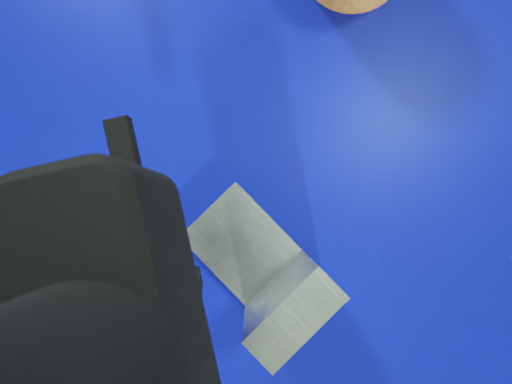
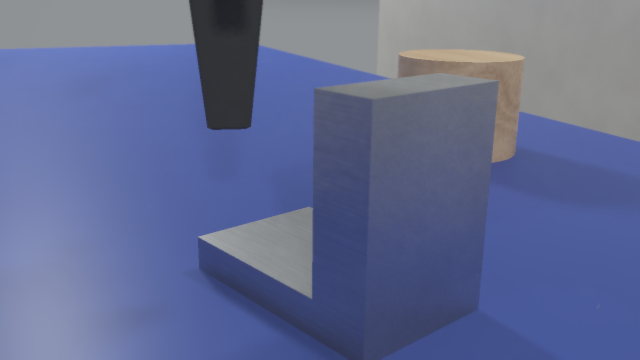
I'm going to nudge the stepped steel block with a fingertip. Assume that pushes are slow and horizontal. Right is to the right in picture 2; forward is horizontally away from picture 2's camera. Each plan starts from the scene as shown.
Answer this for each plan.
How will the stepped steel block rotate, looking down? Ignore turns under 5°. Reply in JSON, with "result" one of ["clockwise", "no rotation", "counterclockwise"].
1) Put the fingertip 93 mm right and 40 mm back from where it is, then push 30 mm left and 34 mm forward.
{"result": "counterclockwise"}
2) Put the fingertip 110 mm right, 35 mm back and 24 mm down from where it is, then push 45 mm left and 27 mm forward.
{"result": "counterclockwise"}
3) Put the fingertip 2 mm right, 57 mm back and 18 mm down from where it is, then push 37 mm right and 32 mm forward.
{"result": "counterclockwise"}
